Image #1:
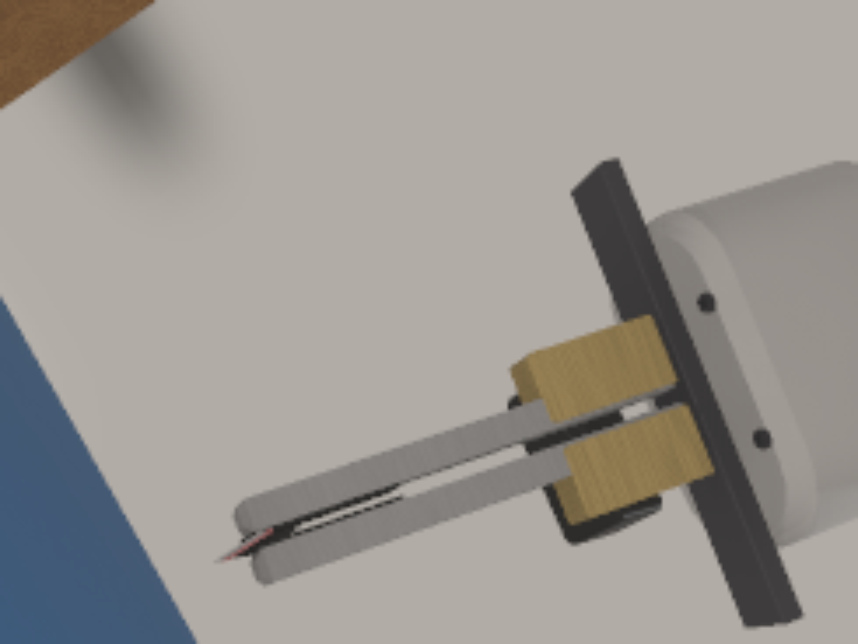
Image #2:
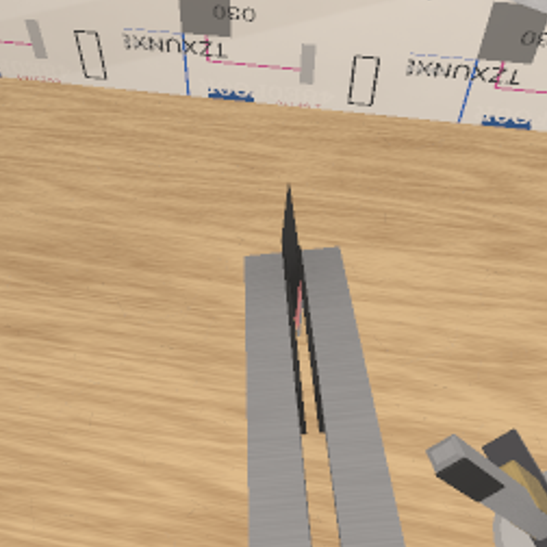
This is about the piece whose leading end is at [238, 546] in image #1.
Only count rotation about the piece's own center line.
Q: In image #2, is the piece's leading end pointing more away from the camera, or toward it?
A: Away
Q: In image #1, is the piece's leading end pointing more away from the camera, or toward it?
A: Toward
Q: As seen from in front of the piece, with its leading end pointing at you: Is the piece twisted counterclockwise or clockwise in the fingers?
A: Counterclockwise
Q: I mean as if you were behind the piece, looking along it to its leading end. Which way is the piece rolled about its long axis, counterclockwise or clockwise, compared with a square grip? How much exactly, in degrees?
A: 12 deg clockwise
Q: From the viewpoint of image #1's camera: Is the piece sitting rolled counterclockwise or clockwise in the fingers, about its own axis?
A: Counterclockwise
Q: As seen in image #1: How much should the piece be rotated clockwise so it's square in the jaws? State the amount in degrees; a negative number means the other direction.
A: 12
